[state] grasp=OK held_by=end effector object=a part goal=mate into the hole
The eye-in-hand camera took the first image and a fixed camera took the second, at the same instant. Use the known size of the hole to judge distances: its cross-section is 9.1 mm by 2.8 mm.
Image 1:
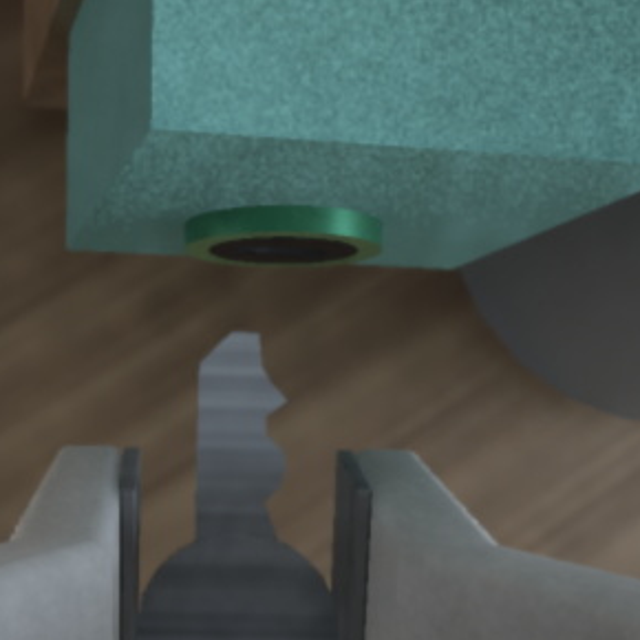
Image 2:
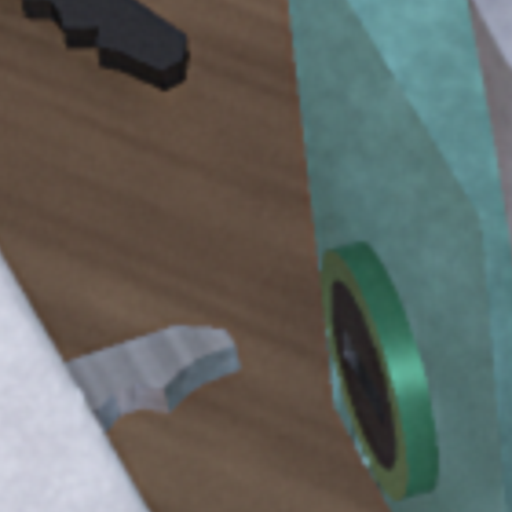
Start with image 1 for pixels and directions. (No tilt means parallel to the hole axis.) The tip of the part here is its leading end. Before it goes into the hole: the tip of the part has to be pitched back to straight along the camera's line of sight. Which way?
Away from the lens

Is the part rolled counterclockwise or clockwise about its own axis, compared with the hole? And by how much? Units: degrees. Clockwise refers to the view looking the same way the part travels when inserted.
counterclockwise, 11 deg

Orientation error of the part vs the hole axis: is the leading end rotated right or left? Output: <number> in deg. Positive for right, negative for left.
1

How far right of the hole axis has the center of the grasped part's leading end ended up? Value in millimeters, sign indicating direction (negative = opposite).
-3.6

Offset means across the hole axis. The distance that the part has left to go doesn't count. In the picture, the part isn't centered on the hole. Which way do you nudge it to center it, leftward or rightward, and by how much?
Rightward, 3.6 mm

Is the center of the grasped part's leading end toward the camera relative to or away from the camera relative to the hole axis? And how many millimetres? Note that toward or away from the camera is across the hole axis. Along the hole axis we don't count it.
toward, 3.2 mm

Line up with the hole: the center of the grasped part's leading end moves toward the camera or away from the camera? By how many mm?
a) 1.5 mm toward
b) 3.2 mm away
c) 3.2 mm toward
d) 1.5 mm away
b

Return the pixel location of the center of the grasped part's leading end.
[244, 333]

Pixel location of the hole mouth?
[283, 250]

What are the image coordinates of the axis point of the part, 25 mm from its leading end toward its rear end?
[238, 598]

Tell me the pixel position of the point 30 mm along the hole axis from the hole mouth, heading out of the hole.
[280, 563]

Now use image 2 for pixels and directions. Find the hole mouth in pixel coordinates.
[363, 375]

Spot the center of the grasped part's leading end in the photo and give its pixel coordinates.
[232, 348]

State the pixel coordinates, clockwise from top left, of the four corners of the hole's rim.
[341, 324], [382, 397], [385, 427], [344, 353]

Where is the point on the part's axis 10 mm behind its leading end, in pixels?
[102, 393]

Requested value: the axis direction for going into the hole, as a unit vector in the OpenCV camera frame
[0.93, -0.26, 0.26]

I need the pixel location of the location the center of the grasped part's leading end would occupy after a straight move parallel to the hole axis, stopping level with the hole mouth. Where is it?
[341, 318]

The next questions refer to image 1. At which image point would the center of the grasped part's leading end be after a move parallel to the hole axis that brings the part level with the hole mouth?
[245, 244]

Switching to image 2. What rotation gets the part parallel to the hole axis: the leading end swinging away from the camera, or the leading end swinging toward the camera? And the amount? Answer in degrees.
away, 2 deg
